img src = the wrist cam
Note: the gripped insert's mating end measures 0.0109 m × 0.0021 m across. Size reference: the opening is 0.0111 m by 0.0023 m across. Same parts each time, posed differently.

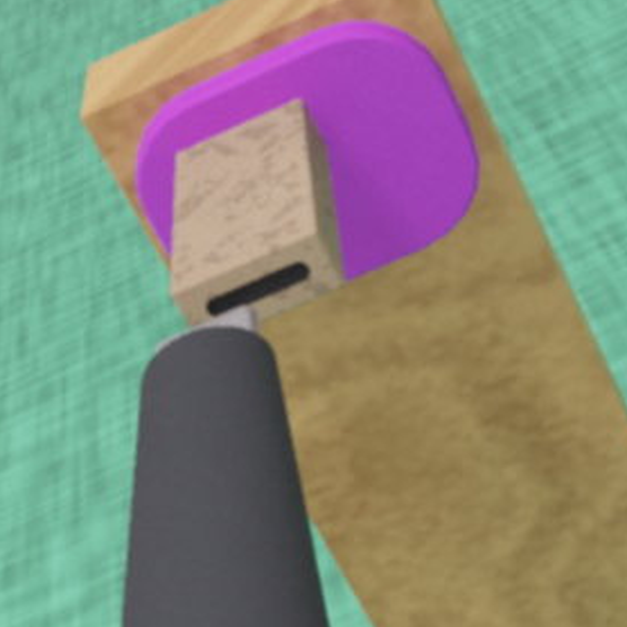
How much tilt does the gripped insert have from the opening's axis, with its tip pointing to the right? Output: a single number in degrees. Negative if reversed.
-2
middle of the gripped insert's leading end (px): [206, 331]
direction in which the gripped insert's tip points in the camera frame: [-0.03, -0.45, 0.89]
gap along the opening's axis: 0.4 cm

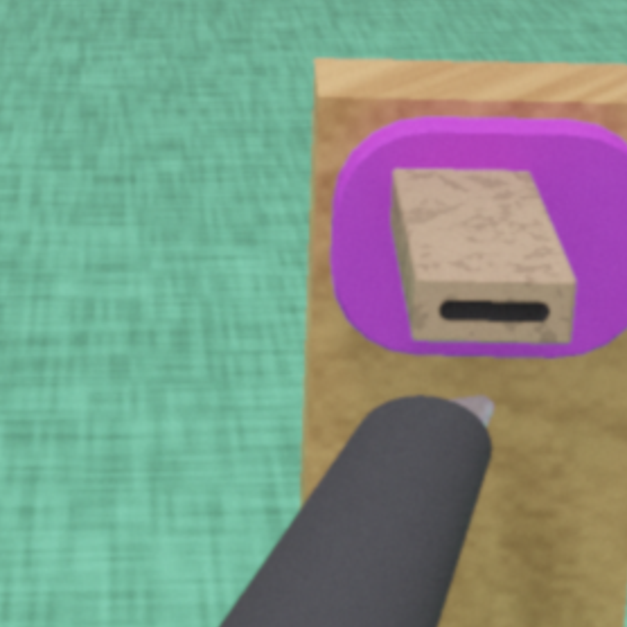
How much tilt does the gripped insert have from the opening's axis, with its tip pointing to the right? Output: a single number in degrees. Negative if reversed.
17
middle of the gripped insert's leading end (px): [440, 410]
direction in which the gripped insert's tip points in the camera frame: [0.33, -0.31, 0.89]
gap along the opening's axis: 0.9 cm

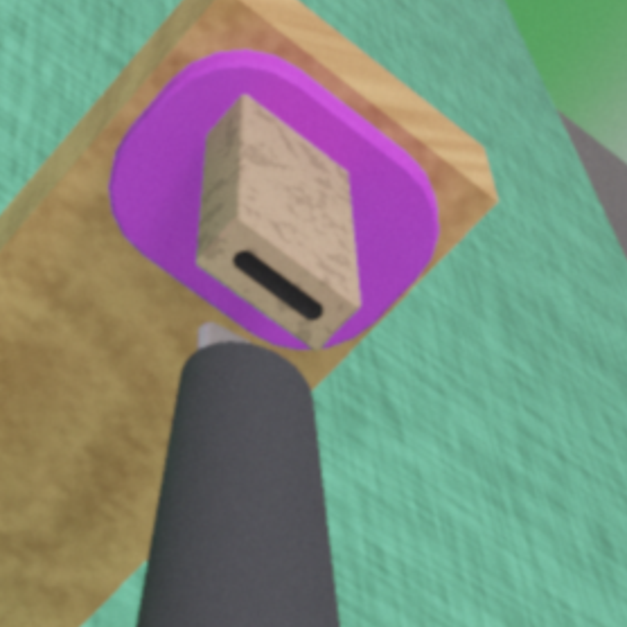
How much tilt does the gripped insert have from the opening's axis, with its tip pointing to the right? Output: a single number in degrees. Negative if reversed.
0
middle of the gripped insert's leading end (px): [247, 350]
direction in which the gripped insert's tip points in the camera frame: [0.03, -0.41, 0.91]
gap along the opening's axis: 0.7 cm

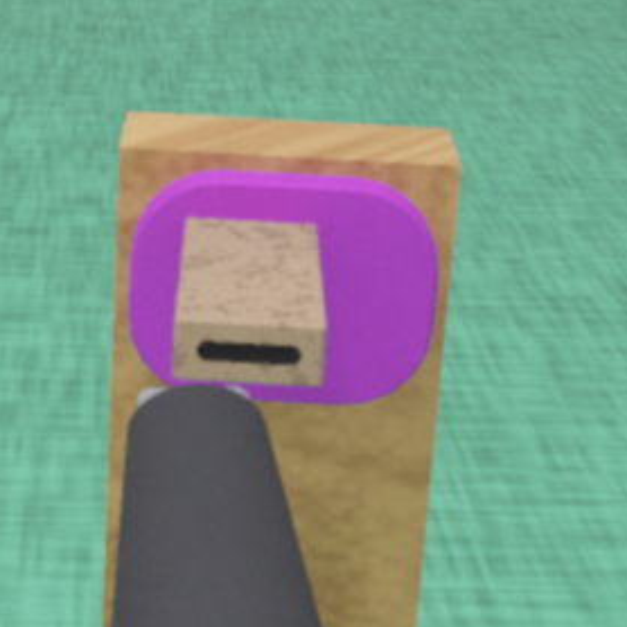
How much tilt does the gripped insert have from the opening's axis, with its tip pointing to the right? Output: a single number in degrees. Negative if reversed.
-4
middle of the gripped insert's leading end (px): [193, 396]
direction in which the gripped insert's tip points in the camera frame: [-0.05, -0.33, 0.94]
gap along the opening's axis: 1.4 cm

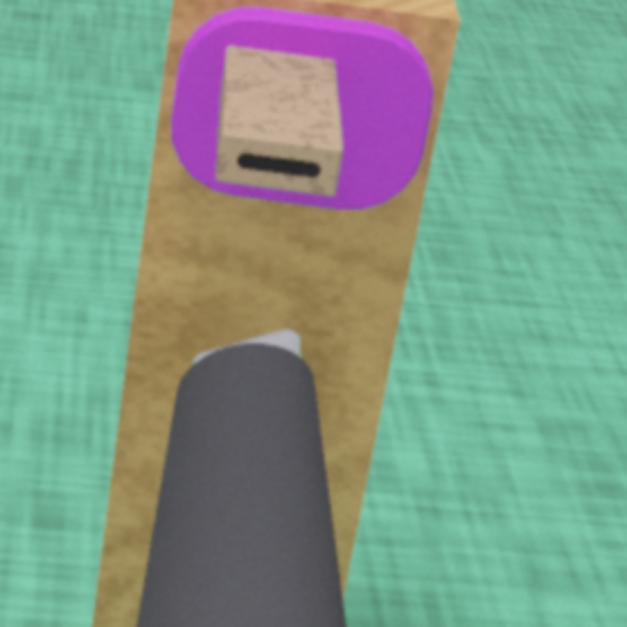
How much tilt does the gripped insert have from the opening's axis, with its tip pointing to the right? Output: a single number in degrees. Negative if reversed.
0
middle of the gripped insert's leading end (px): [246, 349]
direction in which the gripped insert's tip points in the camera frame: [0.03, -0.42, 0.91]
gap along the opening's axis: 6.2 cm

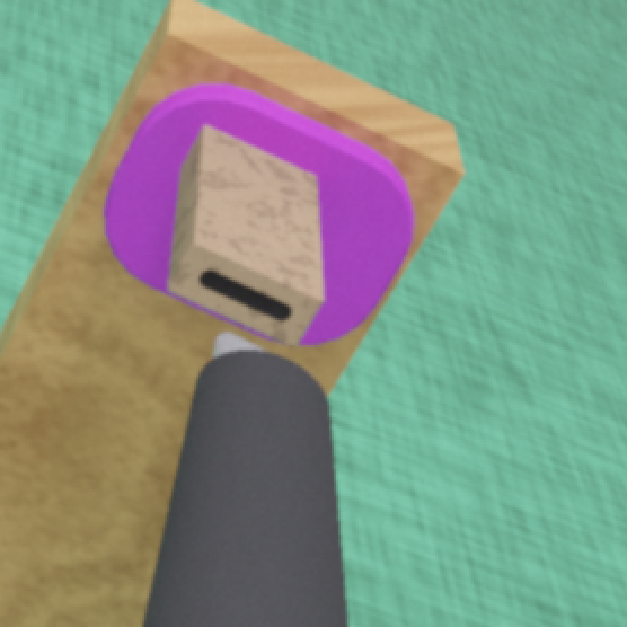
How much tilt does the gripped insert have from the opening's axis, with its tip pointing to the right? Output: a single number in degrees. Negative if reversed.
2
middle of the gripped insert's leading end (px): [265, 360]
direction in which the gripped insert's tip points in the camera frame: [0.06, -0.40, 0.92]
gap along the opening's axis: 2.2 cm

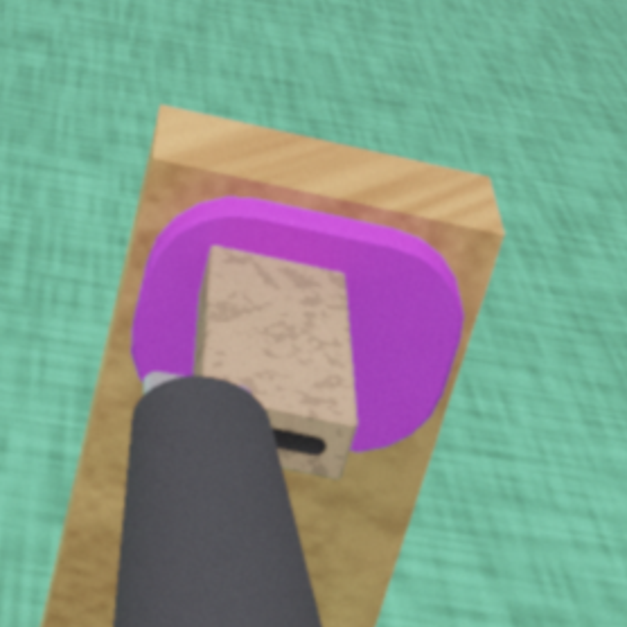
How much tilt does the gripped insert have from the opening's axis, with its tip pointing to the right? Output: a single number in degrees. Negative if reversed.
-4
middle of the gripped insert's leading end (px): [198, 387]
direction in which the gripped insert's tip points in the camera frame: [-0.04, -0.35, 0.94]
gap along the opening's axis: 0.1 cm

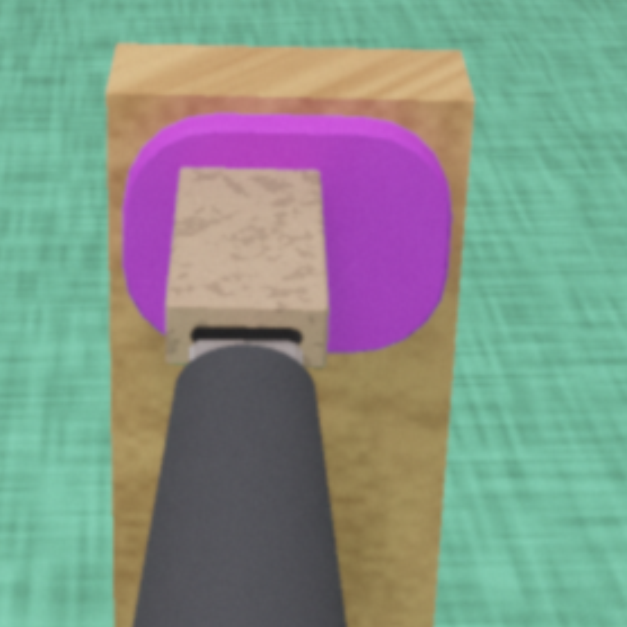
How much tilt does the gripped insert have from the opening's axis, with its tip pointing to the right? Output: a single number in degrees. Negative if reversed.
0
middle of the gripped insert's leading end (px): [246, 349]
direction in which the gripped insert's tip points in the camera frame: [0.03, -0.42, 0.91]
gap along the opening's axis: 0.3 cm
